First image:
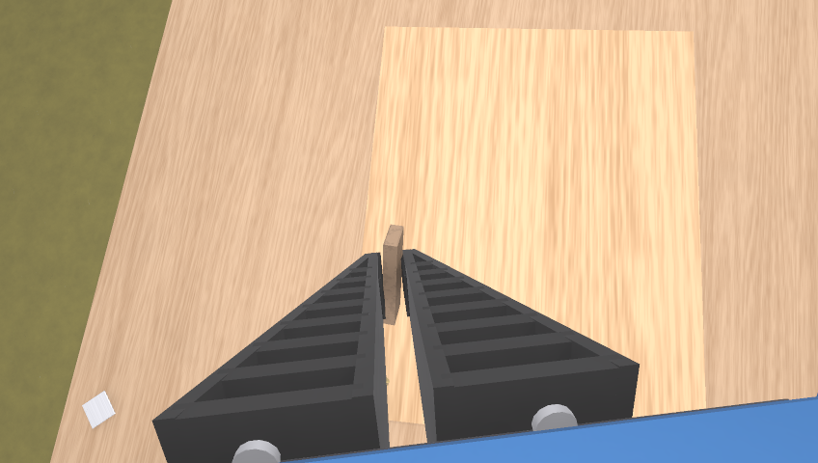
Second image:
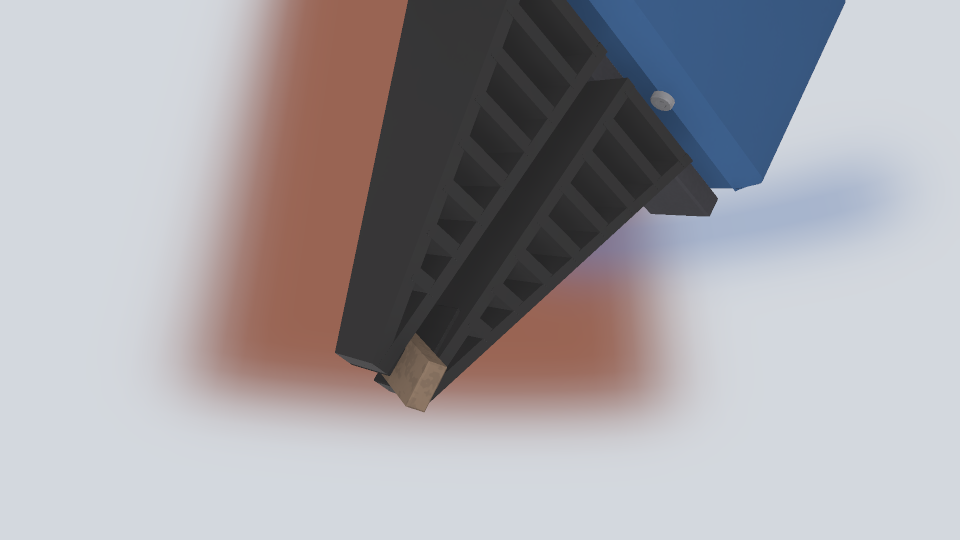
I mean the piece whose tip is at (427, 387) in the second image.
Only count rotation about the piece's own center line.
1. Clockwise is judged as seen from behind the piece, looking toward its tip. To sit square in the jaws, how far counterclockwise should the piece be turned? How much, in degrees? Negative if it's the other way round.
16

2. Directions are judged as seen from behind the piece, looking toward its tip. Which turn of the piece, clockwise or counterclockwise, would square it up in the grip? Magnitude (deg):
Counterclockwise, 16°

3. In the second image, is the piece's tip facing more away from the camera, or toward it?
Toward

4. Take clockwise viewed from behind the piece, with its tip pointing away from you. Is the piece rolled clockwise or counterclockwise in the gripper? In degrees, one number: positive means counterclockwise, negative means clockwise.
-16
